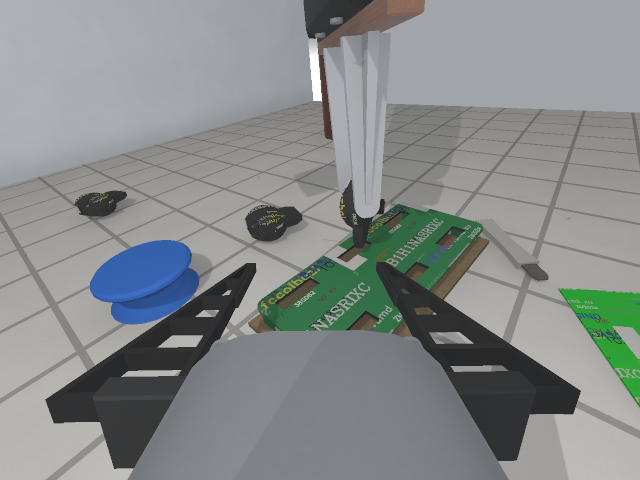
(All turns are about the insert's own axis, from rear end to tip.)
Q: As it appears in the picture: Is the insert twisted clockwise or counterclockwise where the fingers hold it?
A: Clockwise
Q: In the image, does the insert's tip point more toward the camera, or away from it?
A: Away
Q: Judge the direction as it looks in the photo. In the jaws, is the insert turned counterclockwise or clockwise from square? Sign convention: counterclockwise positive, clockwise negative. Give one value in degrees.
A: -28
